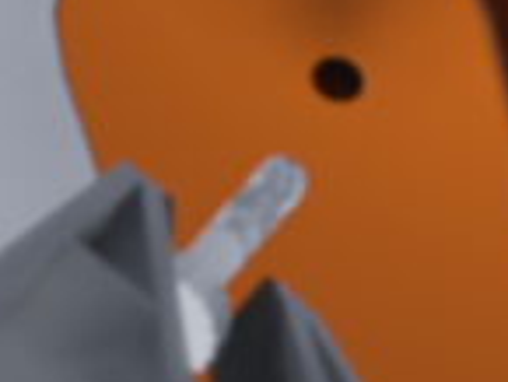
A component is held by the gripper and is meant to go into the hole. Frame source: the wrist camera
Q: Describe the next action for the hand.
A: Tilt the component's rear end 12° to the right, pivoting on its tip. Shift the component 0.8 mm to the right and 0.8 mm toward the viewer. Then push it straight in.
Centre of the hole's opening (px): x=337, y=79
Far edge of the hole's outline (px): x=328, y=101
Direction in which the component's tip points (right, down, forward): [0.43, -0.35, 0.83]
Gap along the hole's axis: 11.0 mm
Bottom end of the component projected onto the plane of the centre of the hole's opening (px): x=322, y=84
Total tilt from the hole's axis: 12°
